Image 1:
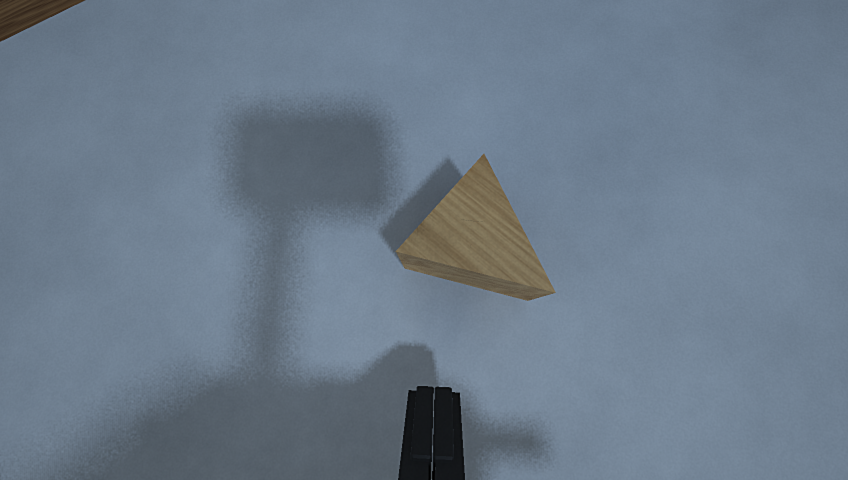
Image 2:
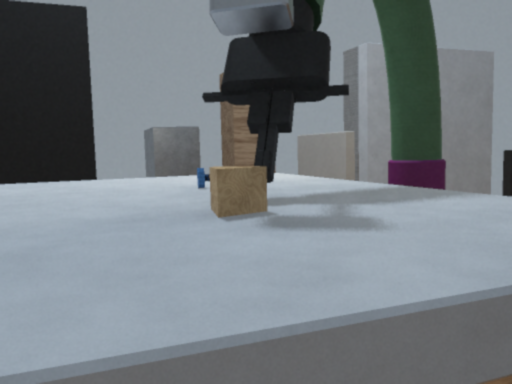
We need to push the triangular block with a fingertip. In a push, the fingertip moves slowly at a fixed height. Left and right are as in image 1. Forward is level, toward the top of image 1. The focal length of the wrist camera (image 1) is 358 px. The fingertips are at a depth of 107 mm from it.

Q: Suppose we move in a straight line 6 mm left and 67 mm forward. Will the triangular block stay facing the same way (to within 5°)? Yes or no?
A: No
